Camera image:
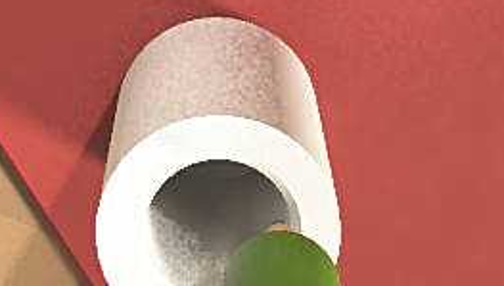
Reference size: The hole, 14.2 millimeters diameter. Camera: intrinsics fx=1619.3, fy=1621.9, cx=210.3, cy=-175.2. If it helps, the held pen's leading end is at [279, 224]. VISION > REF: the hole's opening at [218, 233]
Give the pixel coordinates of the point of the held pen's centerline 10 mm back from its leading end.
[280, 262]

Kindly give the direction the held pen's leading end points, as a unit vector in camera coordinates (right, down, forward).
[0.04, -0.08, 1.00]

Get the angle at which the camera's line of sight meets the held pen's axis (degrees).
18.3°

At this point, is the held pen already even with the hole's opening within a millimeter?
no

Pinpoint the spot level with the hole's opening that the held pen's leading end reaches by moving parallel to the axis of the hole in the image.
[276, 198]

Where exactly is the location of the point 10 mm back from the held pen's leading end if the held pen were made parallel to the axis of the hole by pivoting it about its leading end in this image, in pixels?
[284, 269]

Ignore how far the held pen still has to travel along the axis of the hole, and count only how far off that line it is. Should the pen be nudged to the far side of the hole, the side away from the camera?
Yes

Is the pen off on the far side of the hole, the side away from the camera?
No

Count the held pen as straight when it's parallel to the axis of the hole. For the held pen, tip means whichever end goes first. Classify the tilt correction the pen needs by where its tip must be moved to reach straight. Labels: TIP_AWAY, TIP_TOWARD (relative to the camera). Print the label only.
TIP_TOWARD

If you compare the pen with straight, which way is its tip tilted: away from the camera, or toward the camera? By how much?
Away from the camera, 3.8 degrees
